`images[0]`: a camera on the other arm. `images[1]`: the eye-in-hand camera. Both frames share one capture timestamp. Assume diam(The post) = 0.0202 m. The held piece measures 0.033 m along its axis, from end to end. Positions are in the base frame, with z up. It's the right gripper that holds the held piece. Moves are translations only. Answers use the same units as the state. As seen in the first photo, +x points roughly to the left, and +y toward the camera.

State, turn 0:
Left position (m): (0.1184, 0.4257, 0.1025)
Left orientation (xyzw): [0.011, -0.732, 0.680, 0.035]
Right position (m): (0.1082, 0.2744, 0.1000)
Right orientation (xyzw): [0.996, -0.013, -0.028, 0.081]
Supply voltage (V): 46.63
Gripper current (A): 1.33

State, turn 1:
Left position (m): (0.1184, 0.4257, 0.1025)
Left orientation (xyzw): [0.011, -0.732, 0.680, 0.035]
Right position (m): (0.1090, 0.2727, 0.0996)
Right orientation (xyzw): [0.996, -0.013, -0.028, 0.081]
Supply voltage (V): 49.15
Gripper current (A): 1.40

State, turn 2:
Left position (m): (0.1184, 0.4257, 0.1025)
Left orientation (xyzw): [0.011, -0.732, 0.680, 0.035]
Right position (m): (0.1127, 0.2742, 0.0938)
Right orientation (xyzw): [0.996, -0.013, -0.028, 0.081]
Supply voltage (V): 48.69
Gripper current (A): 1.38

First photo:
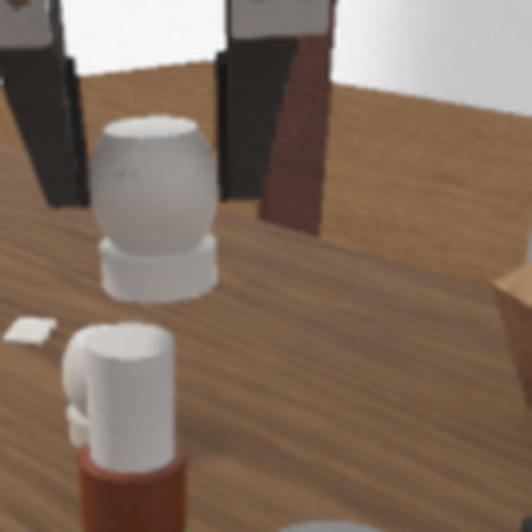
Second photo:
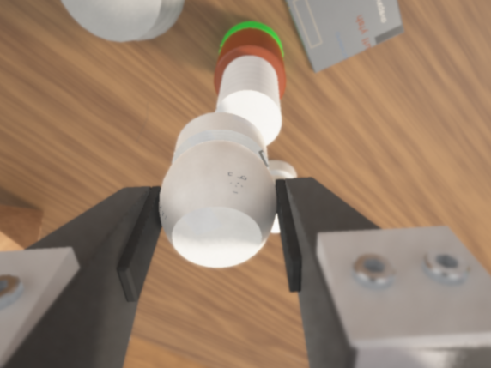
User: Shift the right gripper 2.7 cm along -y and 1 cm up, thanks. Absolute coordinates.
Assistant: (0.1127, 0.2472, 0.1038)
